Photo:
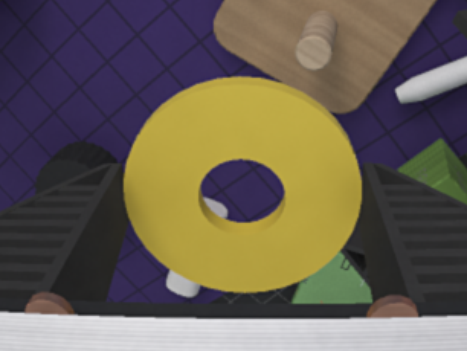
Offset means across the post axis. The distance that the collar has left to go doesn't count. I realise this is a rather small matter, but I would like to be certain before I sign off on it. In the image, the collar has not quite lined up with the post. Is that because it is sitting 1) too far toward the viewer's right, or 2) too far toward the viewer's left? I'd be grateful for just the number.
2
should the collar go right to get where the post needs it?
yes
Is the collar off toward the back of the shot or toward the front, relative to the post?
Toward the back
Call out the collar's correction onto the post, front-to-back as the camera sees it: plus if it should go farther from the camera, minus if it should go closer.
-4.1 mm
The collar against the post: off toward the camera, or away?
away
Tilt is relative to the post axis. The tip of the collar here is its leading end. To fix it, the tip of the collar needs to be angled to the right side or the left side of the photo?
It needs to be angled to the right side.
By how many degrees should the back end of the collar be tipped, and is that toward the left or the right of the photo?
8°, toward the left.
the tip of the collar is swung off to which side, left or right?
left
